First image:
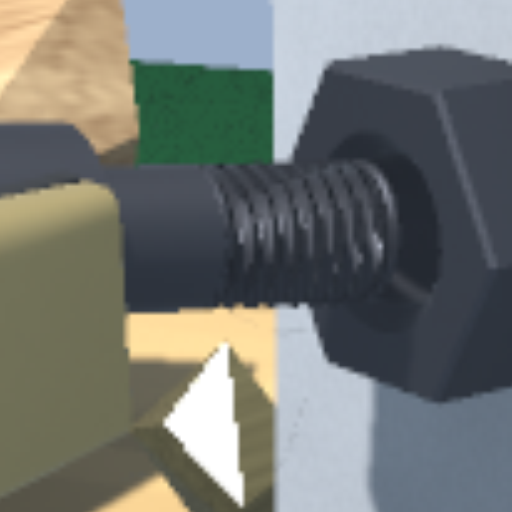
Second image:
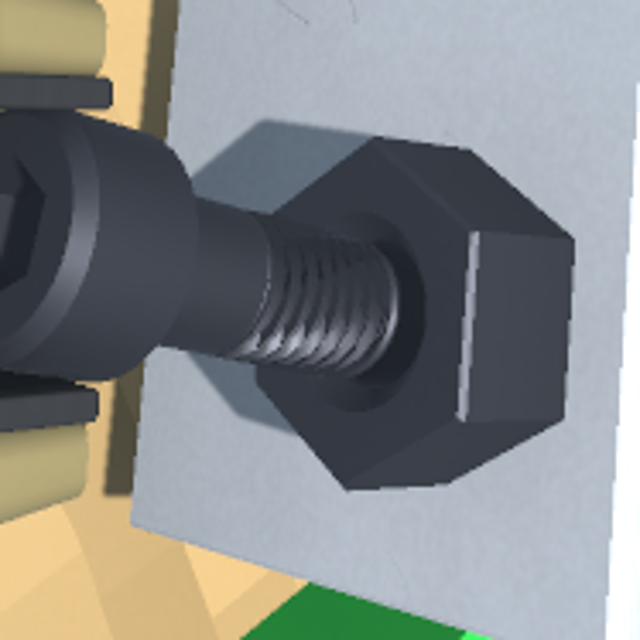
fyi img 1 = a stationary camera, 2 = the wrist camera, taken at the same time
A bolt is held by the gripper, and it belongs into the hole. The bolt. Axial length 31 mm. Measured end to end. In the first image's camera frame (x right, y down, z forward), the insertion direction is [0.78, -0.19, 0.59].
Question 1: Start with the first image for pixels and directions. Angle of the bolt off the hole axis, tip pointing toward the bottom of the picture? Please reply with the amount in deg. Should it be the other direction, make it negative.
7
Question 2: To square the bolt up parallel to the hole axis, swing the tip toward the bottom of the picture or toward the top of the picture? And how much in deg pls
Up, 7°
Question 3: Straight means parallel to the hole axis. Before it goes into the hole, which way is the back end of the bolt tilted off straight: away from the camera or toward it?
The back end is tilted 6° away from the camera.
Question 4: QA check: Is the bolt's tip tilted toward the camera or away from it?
The tip is tilted 6° toward the camera.
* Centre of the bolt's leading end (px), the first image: (366, 231)
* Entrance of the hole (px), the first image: (377, 232)
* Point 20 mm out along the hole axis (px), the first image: (132, 277)
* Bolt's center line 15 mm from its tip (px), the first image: (170, 238)
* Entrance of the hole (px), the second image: (356, 311)
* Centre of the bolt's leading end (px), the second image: (349, 309)
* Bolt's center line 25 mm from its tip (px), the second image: (77, 247)
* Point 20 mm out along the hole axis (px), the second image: (124, 302)
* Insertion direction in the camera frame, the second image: [0.72, 0.15, 0.67]
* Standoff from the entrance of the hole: 1 mm
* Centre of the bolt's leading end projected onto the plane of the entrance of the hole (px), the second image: (358, 310)
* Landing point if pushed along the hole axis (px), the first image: (376, 229)
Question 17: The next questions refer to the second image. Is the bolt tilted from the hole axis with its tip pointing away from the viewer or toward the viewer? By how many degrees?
Away, 6°
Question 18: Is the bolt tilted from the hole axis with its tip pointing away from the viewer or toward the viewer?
Away
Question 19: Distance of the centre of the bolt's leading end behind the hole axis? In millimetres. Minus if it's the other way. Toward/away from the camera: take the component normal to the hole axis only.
0
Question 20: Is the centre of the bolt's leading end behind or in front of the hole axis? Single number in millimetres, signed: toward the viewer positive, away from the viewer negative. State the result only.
0
